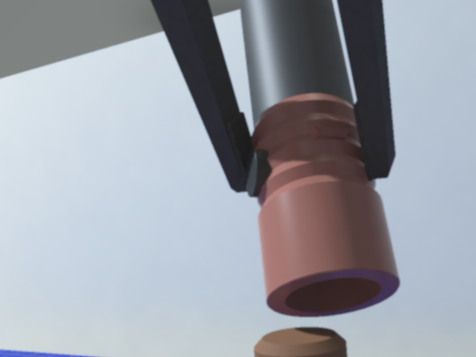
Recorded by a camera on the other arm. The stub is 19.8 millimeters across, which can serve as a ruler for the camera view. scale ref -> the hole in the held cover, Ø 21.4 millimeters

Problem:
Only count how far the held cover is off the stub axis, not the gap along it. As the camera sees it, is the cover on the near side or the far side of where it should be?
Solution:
the far side

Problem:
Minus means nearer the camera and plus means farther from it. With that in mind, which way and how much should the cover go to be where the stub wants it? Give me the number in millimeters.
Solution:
-4.5 mm

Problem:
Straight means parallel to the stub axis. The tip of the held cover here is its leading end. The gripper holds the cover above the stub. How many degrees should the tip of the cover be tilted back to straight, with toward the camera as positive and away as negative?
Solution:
-28°

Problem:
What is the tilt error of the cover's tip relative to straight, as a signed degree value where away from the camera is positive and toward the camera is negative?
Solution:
-28°

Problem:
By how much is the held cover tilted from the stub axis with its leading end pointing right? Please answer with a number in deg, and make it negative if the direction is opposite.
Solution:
4

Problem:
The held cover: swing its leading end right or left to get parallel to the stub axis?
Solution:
Left

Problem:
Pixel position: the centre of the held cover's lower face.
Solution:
(333, 296)

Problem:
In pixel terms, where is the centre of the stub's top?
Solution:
(299, 335)

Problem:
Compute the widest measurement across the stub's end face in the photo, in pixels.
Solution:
74 px

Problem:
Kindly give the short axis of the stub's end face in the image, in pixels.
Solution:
17 px

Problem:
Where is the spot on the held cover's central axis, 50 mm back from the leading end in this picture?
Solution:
(303, 113)

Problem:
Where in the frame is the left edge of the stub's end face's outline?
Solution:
(262, 337)

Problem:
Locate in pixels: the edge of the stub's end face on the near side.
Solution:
(298, 344)

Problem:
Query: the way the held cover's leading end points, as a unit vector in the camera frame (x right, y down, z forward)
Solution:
[0.11, 0.91, -0.40]

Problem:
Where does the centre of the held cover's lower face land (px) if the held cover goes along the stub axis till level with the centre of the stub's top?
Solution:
(335, 327)

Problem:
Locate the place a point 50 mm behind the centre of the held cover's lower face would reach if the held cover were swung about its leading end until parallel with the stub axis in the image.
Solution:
(316, 63)

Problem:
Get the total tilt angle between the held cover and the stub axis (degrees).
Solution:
29°
